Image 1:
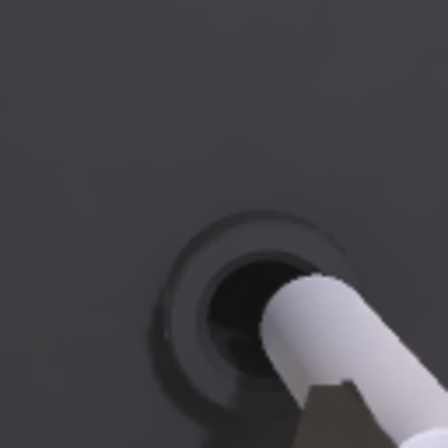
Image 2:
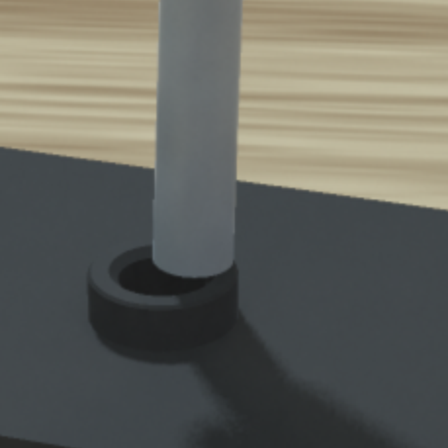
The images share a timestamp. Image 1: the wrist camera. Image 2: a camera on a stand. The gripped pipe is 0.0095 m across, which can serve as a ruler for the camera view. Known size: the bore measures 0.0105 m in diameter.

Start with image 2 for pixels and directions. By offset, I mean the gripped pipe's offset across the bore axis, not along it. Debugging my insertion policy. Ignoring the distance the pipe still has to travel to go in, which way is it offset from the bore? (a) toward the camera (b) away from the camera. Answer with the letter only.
b
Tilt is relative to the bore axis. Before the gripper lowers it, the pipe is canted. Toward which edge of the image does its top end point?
Right
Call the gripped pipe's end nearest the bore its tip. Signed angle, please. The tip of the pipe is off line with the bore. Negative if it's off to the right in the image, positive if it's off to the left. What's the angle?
2.0°
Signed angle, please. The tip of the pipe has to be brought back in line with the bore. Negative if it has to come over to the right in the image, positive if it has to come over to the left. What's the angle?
-2.0°
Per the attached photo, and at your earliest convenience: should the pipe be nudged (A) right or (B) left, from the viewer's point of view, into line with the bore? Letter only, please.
B
